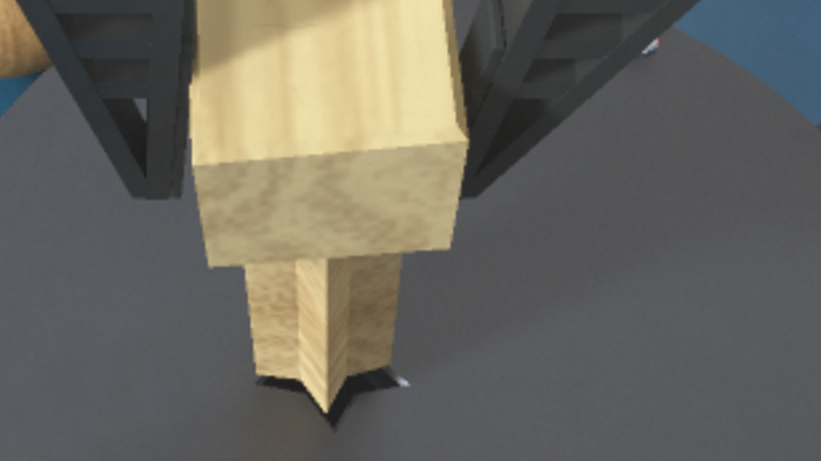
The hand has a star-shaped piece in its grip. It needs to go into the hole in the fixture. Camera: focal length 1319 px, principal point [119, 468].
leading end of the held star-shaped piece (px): [321, 350]
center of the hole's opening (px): [329, 362]
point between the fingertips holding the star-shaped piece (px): [302, 172]
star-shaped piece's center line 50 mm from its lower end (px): [320, 136]
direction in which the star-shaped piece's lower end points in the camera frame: [0.14, 0.35, 0.93]
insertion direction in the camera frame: [0.00, 0.46, 0.89]
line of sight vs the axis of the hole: 33.3 degrees
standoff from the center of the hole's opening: 2.7 mm
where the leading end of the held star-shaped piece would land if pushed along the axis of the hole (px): [318, 360]

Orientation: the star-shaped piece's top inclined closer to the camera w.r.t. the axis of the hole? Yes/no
yes

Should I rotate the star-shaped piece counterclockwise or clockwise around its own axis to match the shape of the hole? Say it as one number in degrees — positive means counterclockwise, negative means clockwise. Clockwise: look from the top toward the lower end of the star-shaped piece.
-0.4

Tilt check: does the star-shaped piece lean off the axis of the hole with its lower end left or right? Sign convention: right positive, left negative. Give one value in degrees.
+6.1
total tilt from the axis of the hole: 10.8 degrees
